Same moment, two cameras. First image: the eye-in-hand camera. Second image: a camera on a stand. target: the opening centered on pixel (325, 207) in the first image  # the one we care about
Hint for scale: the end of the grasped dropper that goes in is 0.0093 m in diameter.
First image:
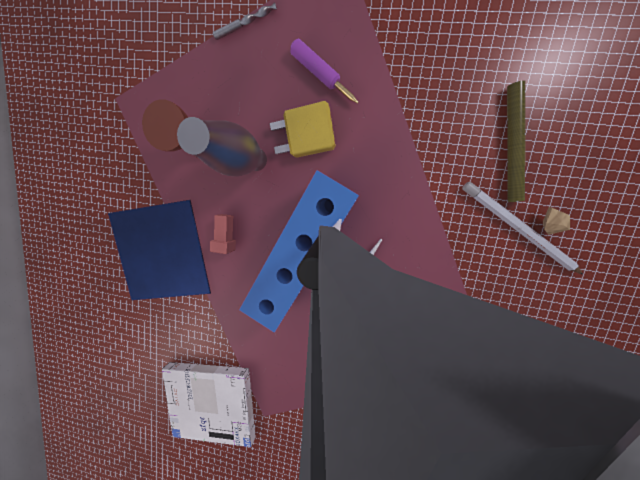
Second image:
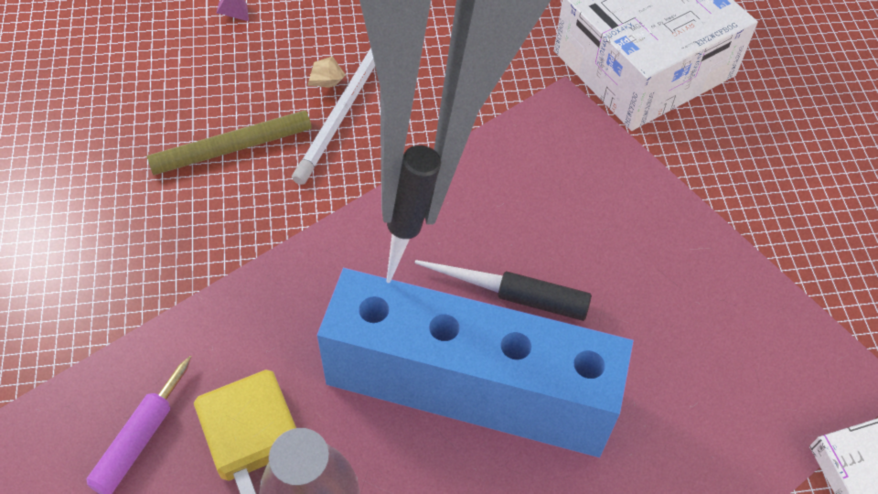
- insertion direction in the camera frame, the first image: [0.16, -0.17, 0.97]
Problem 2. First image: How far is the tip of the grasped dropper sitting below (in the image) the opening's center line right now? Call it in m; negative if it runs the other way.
0.0100
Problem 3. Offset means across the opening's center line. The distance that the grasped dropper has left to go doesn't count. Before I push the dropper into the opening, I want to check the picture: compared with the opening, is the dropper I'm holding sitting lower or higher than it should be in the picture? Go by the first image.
lower
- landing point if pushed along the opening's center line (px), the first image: (340, 219)
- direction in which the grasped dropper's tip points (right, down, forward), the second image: [-0.18, 0.53, 0.83]
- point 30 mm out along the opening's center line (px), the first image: (318, 208)
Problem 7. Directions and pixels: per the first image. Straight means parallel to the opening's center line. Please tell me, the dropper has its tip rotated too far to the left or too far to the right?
Too far to the right.
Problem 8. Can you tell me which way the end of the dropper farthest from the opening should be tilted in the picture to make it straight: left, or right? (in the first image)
Right
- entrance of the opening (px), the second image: (374, 309)
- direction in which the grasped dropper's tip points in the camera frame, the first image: [0.20, -0.32, 0.93]
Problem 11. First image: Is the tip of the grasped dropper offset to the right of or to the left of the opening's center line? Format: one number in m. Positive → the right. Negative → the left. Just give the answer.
0.0125
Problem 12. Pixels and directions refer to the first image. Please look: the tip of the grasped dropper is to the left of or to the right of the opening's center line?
right
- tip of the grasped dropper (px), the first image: (340, 219)
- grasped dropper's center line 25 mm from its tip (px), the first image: (336, 228)
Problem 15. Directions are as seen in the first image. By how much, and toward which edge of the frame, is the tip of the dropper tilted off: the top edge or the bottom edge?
9.0° toward the top edge
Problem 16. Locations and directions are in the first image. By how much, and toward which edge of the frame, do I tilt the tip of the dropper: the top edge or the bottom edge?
9.0° toward the bottom edge
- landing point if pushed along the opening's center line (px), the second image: (388, 282)
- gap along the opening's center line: 0.0015 m
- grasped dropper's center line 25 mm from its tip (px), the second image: (396, 253)
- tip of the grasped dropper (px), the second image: (388, 281)
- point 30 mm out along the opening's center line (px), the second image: (371, 276)
